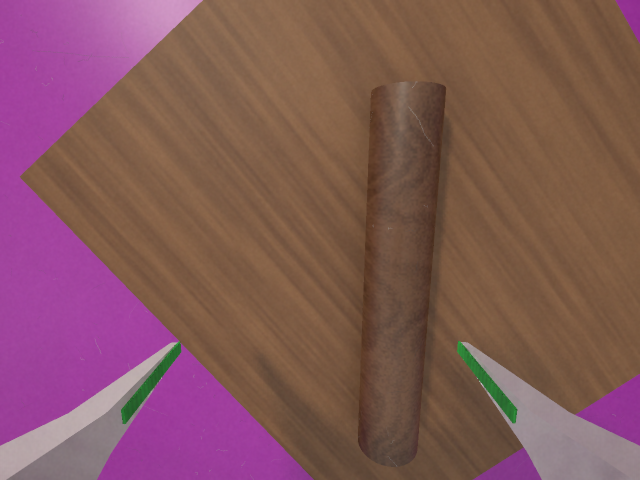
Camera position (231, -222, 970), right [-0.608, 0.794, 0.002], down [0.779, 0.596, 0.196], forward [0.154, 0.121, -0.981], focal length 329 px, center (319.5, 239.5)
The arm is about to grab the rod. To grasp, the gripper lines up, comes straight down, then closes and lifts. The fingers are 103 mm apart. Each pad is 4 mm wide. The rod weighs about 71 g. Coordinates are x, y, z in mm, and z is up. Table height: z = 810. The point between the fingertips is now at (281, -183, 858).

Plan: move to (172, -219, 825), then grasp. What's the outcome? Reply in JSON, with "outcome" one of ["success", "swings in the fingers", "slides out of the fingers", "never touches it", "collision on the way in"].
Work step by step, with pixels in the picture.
Open fingertips: (287, 59) and (540, 59)
Their height above the table: 15 mm
Way in: clear.
Between the pads: nothing. They close 10 mm to the side of it.
Answer: {"outcome": "never touches it"}

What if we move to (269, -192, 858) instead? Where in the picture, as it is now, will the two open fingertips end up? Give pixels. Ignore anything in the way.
(180, 309) and (463, 308)

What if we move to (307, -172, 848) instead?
(181, 393) and (428, 393)

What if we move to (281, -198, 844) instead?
(164, 308) and (416, 308)
